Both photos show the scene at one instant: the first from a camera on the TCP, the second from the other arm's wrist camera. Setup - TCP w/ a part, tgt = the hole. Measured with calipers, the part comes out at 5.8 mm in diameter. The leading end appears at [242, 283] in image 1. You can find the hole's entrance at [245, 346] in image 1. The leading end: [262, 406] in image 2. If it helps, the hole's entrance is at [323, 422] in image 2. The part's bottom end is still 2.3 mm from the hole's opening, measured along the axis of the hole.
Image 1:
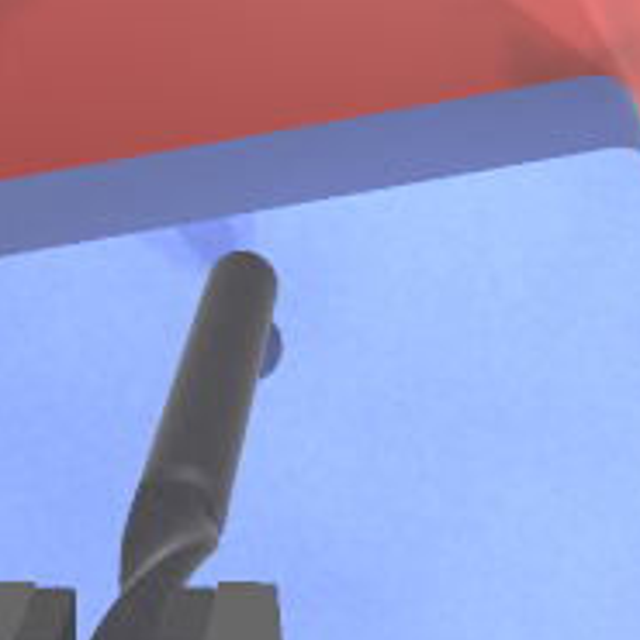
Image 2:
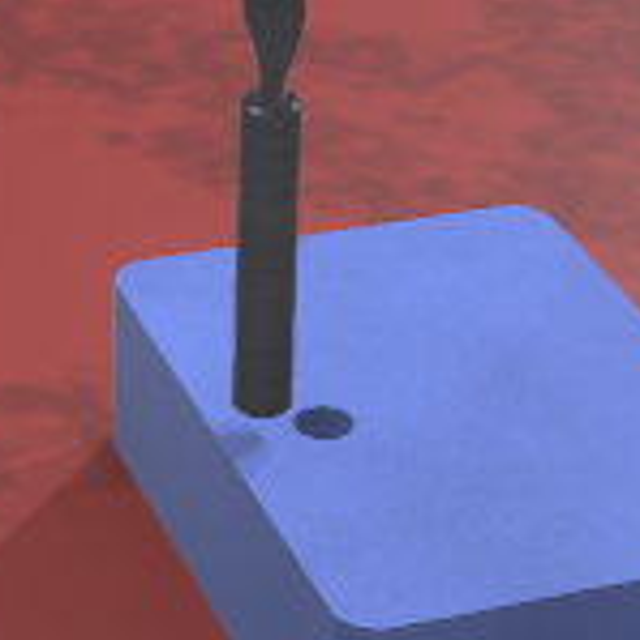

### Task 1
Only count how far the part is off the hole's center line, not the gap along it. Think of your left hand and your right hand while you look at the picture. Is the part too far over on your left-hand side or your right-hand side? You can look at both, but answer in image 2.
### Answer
It's too far over on the left-hand side.
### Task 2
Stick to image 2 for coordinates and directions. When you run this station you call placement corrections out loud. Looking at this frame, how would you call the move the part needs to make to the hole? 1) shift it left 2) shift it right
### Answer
2
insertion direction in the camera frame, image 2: [-0.03, 0.93, 0.37]
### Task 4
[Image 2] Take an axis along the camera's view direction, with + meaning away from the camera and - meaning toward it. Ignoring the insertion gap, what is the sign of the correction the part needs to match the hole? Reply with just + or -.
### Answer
+
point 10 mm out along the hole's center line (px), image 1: [229, 407]
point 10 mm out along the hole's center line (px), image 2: [327, 332]
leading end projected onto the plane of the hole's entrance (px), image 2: [261, 426]
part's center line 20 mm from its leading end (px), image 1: [208, 408]
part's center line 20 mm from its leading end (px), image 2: [267, 223]
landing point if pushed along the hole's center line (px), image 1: [246, 271]
